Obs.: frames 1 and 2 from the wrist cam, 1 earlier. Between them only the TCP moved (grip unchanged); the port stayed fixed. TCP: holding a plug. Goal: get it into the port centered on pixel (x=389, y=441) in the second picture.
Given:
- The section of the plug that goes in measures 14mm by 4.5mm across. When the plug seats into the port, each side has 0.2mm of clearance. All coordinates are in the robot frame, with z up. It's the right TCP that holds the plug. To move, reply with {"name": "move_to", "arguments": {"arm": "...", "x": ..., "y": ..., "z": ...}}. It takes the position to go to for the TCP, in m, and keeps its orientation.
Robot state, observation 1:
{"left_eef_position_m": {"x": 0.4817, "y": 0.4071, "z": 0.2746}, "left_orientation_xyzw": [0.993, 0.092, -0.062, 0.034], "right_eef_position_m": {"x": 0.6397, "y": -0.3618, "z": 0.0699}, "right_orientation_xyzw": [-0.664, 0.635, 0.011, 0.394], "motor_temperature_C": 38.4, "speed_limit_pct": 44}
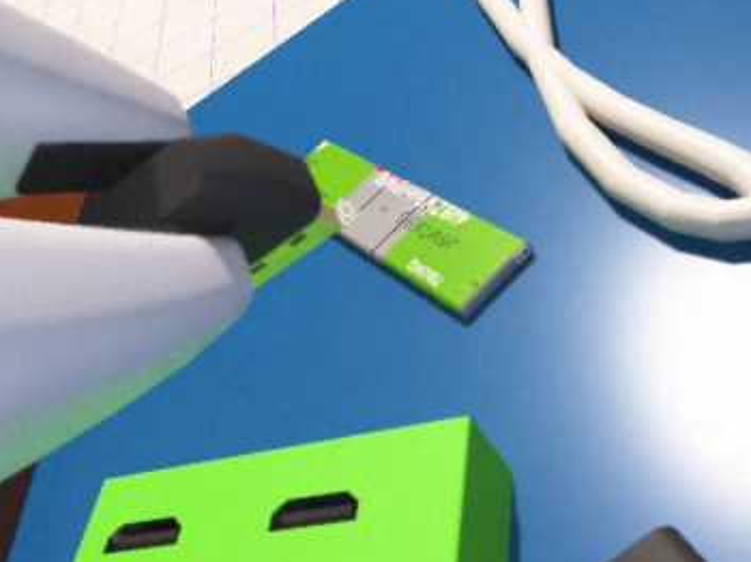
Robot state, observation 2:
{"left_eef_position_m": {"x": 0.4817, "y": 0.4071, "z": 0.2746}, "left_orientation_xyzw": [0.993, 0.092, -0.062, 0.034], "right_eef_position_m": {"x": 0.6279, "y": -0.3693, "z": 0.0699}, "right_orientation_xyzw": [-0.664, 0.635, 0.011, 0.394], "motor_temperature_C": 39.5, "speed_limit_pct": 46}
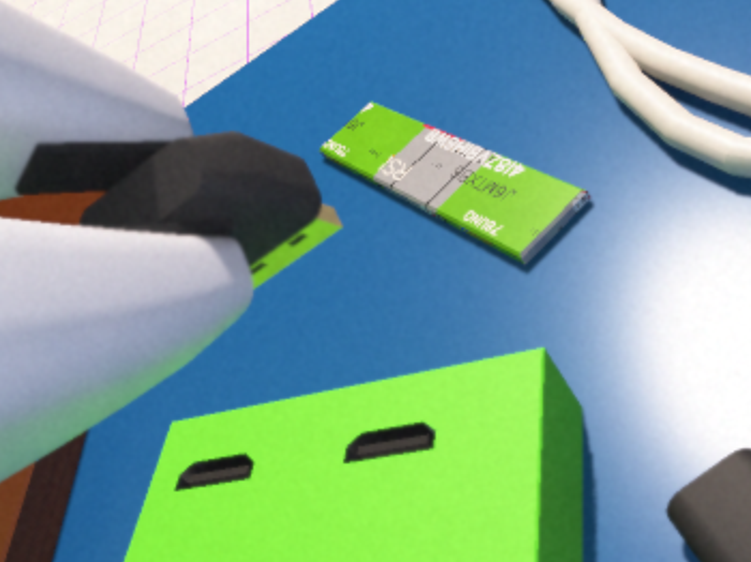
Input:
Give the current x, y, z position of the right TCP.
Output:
{"x": 0.6279, "y": -0.3693, "z": 0.0699}
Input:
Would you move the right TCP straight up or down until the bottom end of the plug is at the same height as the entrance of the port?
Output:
{"name": "move_to", "arguments": {"arm": "right", "x": 0.6279, "y": -0.3693, "z": 0.0312}}
